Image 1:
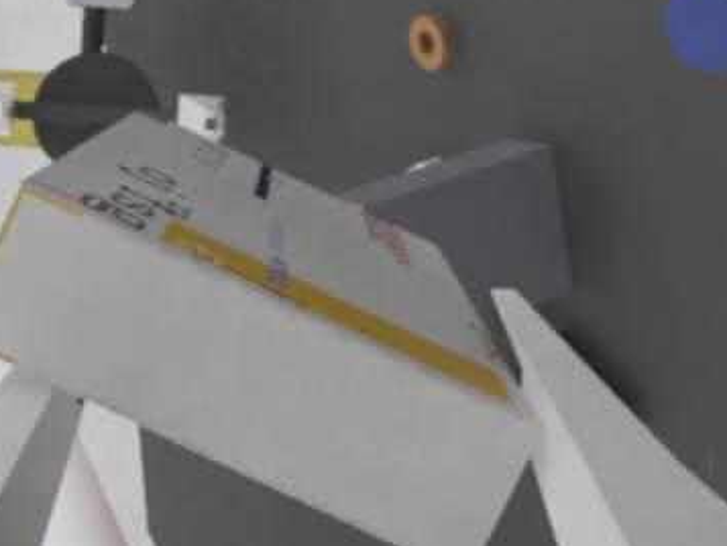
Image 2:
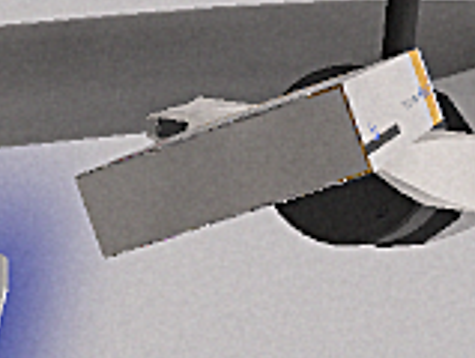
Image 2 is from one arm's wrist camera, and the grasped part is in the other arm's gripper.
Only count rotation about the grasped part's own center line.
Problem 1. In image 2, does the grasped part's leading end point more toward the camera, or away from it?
toward

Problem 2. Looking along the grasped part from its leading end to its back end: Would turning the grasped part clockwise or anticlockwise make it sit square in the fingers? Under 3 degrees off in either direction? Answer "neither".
clockwise

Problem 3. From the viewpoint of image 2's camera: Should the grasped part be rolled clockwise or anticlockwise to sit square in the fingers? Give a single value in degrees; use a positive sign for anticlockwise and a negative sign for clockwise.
-26

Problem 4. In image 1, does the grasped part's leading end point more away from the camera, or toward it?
away

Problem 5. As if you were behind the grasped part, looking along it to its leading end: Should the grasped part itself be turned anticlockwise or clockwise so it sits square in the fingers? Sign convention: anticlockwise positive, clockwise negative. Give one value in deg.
26

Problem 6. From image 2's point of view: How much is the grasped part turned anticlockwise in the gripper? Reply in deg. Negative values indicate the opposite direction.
26
